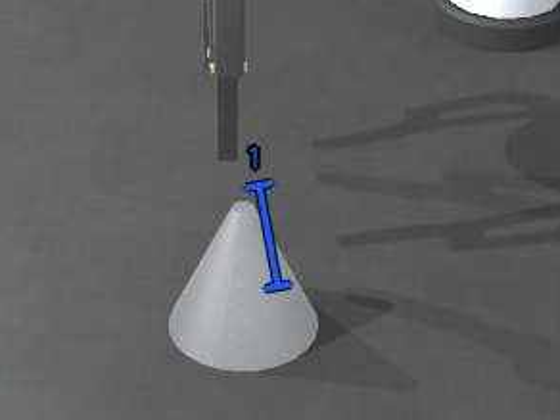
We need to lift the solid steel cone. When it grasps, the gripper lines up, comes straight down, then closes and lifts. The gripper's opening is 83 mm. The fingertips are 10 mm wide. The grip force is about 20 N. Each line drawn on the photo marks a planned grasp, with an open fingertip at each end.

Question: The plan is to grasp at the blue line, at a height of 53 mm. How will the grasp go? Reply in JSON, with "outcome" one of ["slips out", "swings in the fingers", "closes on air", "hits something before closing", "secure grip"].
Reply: {"outcome": "slips out"}
